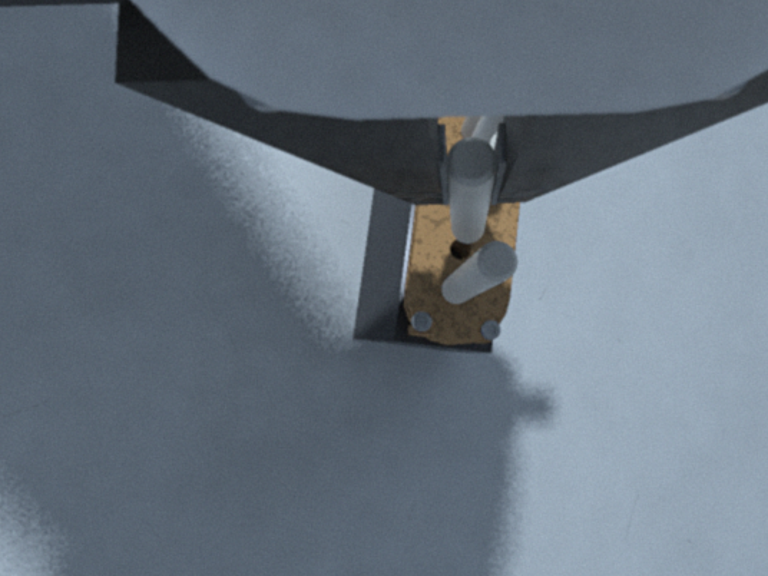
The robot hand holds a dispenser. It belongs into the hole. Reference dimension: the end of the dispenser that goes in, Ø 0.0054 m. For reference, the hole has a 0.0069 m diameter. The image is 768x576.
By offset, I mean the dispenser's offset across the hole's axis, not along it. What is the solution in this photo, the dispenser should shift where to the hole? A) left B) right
A

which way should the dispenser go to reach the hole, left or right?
left

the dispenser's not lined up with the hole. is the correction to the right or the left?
to the left

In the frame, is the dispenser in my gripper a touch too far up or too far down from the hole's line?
up

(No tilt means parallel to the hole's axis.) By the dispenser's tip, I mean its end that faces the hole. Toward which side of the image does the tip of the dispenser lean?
Right
